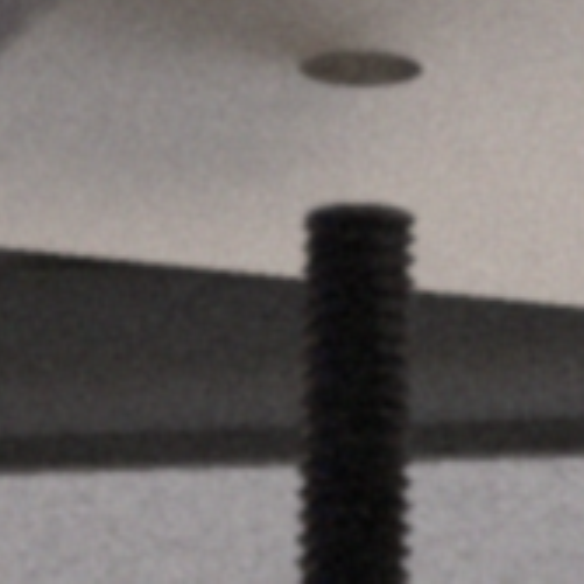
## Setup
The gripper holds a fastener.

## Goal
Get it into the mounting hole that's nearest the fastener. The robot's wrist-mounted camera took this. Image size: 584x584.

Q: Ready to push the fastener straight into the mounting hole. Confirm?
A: Yes. It's lined up and straight, so push it straight in.
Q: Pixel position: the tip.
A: (359, 215)
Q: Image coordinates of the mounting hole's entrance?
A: (360, 69)
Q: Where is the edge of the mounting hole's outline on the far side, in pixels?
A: (360, 87)
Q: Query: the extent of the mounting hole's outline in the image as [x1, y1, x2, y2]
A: [298, 50, 423, 87]
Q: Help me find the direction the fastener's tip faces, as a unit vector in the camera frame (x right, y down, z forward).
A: [0.00, -0.92, 0.38]
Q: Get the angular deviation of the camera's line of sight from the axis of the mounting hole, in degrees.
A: 73 deg
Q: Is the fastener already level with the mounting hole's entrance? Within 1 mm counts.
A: no
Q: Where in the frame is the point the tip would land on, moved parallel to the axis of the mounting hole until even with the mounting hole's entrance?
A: (362, 68)
